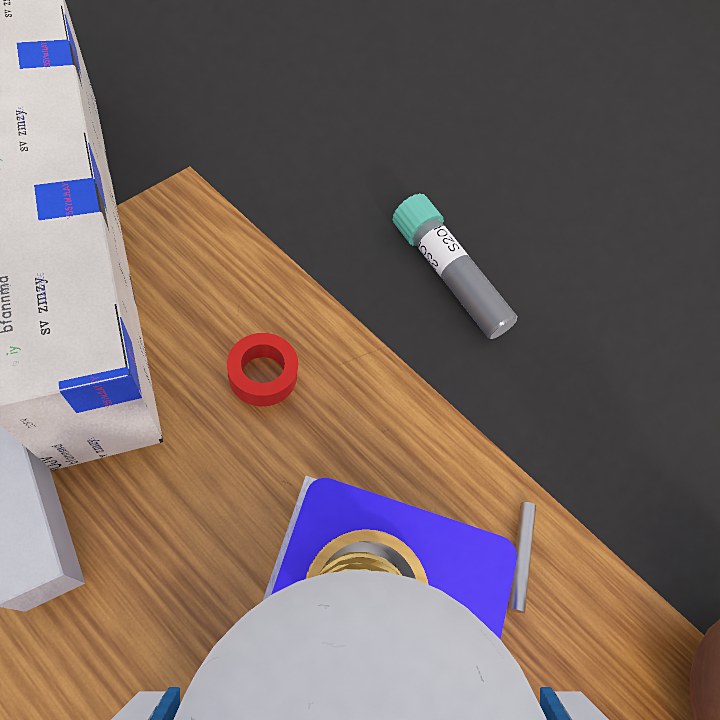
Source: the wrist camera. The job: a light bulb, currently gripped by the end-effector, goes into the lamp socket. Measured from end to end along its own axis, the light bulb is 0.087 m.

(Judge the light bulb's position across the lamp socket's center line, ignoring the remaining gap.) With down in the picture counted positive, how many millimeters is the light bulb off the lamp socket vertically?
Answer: 0.8 mm
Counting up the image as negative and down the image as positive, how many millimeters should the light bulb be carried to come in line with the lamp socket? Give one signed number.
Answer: -0.8 mm
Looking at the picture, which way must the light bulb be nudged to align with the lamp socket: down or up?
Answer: Up
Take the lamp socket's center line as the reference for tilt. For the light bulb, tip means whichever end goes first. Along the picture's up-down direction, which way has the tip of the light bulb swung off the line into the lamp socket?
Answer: Upward
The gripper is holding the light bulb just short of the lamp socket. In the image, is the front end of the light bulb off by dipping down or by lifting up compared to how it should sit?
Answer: up
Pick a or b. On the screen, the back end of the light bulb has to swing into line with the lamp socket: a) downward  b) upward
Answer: b
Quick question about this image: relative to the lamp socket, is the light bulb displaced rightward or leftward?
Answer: It's displaced leftward.
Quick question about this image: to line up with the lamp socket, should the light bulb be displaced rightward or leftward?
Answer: It should be displaced rightward.
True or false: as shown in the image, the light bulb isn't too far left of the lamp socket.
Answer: False
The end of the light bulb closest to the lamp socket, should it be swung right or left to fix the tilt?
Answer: It should be swung left.
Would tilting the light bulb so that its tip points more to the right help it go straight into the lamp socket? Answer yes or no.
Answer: no
